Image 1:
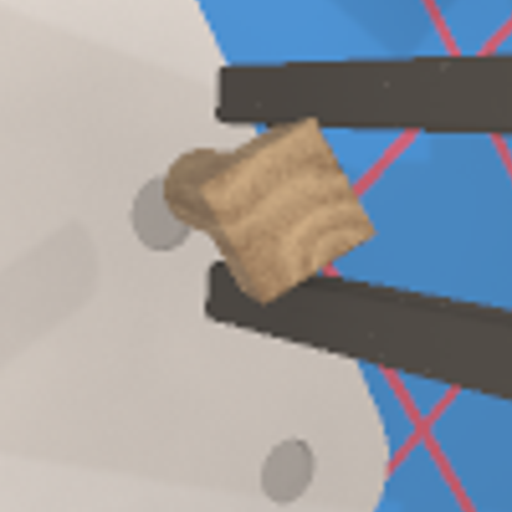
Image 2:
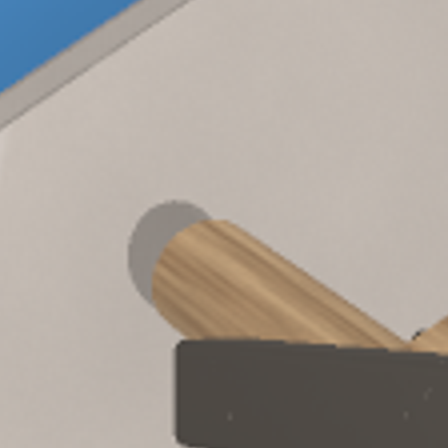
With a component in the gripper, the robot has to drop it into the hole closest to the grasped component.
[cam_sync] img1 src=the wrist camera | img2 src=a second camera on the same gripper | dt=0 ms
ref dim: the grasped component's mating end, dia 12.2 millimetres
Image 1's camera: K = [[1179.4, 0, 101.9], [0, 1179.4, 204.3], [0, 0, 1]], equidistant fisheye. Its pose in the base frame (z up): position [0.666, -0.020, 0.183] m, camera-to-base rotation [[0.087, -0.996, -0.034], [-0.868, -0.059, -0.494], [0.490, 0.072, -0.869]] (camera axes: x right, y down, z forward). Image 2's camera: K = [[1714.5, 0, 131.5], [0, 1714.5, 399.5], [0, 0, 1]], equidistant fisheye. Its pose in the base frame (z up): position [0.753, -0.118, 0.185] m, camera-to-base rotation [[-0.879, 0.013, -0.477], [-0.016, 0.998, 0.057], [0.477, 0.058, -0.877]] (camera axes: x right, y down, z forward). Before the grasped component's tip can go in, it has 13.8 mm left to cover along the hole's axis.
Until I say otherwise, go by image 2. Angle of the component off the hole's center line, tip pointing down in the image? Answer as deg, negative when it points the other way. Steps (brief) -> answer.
Tip at (204, 275)
10 mm back along its center line: (255, 313)
If it were straight, that would be at (257, 275)
The difference has a component of 38.6 px down in the image
At about 10.39 px/mm, that's 38.6 / 10.39 = 3.7 mm
Its rear end leans asin(3.7 / 10) = 22° that way, so its tip points up in the image
Answer: -22
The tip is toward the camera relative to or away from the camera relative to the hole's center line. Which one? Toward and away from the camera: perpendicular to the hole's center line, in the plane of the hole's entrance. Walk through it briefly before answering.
Image 2: tip at (204, 275), hole at (177, 257)
Image 1: tip at (203, 188), hole at (164, 213)
Let g be the gap along the axis, d the offset away from image 2's camera, and s the offset downward in image 2
s ≈ 2.0 mm
In image 2 it looks 2.7 mm out along the axis: 0.5 g + 0.87 d - 0.01 s = 2.7
In image 1 it looks -4.6 mm across the axis (down is positive): 0.99 d + 0.11 s = -4.6
Solving: g = 13.9 mm, d = -4.9 mm
Answer: Toward
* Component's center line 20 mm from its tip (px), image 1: (235, 197)
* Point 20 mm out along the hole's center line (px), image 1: (236, 224)
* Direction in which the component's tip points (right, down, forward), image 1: [-0.13, -0.07, 0.99]
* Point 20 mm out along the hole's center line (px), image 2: (278, 254)
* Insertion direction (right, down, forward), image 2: [-0.48, -0.06, 0.88]
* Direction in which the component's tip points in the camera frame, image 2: [-0.46, -0.42, 0.78]
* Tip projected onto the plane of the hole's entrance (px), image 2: (138, 276)
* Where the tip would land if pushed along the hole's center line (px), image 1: (155, 183)
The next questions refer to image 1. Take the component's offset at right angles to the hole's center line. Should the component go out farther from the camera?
Yes
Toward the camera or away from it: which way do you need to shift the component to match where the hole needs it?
Away
